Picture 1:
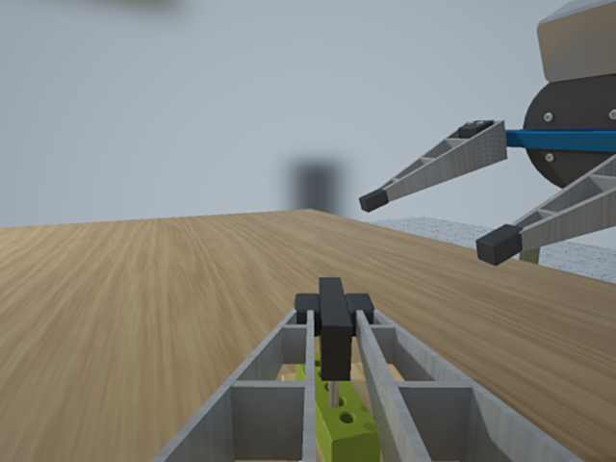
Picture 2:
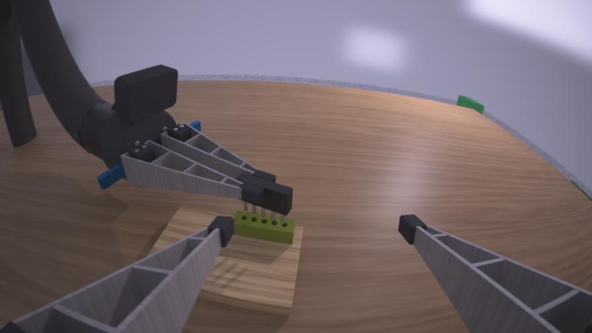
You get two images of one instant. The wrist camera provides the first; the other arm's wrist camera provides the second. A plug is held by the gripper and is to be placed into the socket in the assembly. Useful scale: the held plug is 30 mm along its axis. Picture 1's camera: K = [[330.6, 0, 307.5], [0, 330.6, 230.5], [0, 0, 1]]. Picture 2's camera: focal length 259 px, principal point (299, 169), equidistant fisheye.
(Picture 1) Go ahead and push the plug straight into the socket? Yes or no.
No. Roll the plug 16° counterclockwise, as seen from its rear end. Then slide it straight in.
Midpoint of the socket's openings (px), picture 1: (331, 386)
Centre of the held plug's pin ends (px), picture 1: (331, 373)
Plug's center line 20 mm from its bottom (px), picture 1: (332, 324)
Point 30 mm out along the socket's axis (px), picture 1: (331, 311)
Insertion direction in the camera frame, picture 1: [0.00, 0.98, 0.18]
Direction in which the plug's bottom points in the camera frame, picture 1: [0.00, 0.98, 0.21]
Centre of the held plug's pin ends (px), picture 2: (263, 215)
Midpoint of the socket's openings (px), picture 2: (263, 221)
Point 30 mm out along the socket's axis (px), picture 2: (264, 190)
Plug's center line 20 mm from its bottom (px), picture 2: (263, 195)
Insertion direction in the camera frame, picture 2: [-0.09, 0.85, 0.53]
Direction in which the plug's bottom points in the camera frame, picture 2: [-0.07, 0.85, 0.53]
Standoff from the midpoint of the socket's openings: 5.4 mm
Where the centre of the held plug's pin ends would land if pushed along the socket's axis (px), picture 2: (263, 221)
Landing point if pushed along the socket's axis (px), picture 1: (331, 386)
